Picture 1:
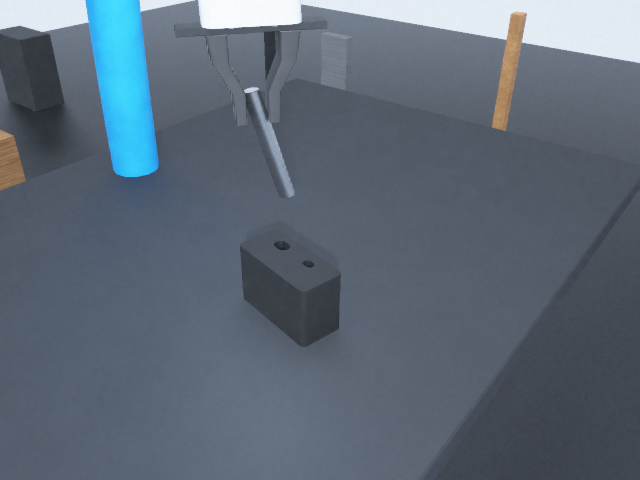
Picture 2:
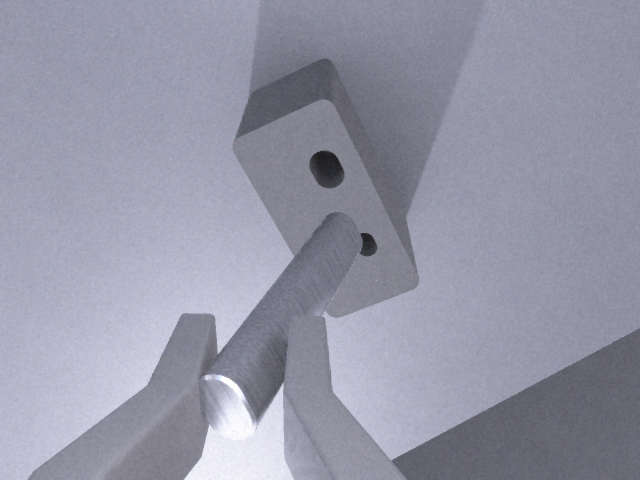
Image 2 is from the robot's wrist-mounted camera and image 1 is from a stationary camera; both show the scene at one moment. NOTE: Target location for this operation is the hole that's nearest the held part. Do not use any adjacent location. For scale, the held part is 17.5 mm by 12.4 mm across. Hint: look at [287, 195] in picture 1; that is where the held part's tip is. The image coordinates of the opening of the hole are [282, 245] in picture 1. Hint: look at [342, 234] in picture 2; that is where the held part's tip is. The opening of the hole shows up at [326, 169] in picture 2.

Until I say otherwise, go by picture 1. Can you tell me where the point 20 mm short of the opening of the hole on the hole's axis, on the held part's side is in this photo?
[281, 227]
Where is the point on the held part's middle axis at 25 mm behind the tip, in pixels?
[278, 171]
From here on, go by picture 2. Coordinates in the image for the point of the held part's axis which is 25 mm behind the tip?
[322, 263]
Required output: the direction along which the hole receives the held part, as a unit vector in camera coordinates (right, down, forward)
[0.02, -0.48, 0.88]
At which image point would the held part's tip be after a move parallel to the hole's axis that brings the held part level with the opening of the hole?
[340, 171]
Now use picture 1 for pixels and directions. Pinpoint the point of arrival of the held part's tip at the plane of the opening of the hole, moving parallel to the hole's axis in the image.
[288, 245]
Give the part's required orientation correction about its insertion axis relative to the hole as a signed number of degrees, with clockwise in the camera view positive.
3°
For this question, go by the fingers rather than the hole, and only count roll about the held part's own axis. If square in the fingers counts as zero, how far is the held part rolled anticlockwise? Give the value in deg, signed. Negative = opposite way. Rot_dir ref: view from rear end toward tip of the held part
+29
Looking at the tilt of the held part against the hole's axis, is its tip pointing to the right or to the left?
Right
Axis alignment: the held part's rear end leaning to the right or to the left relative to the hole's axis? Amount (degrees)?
Left, 17°
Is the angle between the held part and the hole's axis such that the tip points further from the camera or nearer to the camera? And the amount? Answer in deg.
Nearer, 3°
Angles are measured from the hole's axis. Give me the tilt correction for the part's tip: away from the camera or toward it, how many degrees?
Away from the camera, 3°
